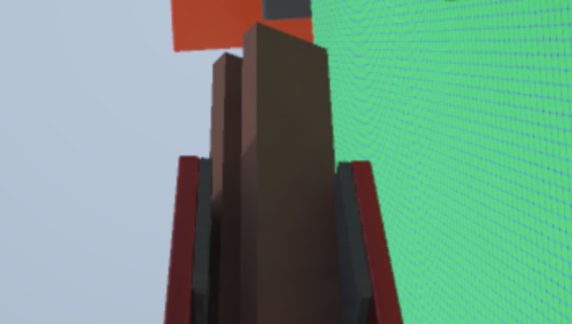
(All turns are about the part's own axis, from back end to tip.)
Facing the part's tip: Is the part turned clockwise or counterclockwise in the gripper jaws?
Counterclockwise

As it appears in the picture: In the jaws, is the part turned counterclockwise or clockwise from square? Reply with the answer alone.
Clockwise

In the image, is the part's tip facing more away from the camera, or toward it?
Away
